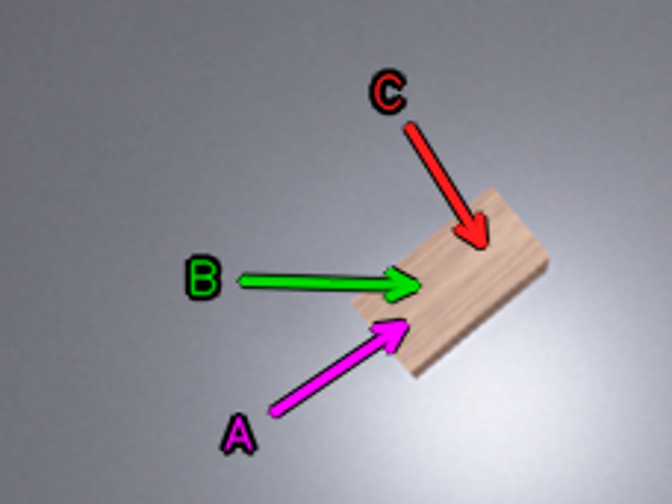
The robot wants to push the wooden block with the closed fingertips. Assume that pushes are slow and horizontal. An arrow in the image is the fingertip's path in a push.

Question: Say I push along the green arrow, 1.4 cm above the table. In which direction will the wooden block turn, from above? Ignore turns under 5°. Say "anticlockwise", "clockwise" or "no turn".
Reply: anticlockwise
